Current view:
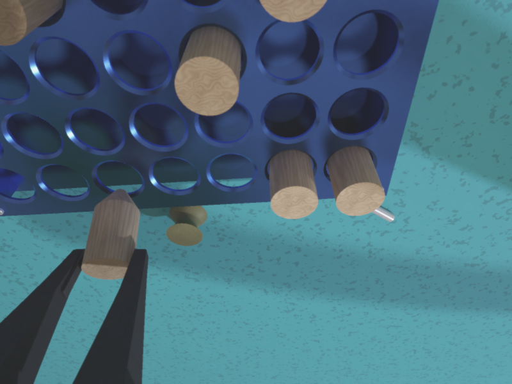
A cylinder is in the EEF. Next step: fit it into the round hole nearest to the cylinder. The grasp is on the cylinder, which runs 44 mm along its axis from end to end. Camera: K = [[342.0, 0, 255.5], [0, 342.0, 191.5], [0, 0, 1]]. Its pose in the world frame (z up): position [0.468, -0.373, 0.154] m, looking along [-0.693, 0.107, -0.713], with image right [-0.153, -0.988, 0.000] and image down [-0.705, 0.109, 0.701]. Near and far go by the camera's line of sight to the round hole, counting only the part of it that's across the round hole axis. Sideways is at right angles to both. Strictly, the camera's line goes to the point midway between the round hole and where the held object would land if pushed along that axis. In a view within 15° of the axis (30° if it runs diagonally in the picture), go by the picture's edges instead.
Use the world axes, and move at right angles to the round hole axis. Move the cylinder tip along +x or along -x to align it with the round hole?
+x
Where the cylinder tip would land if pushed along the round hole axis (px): [122, 189]
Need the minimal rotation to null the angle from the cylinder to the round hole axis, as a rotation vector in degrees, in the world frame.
[-5, 8, 0]
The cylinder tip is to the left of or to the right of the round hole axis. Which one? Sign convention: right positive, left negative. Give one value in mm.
3
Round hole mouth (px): [118, 180]
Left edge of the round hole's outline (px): [95, 171]
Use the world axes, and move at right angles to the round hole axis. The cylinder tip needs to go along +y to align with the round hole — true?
No
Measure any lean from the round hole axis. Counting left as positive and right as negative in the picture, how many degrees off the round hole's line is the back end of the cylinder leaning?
-9°
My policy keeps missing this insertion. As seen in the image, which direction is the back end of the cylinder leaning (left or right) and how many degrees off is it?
Right, 9 degrees
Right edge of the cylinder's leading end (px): [126, 193]
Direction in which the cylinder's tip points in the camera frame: [-0.11, -0.78, 0.61]
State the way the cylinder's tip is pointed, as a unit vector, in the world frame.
[0.14, 0.09, -0.99]
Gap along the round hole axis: 2 mm
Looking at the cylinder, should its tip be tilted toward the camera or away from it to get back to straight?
away
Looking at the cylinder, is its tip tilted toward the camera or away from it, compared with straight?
toward
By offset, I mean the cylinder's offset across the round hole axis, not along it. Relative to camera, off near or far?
Far
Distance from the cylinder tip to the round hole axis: 7 mm
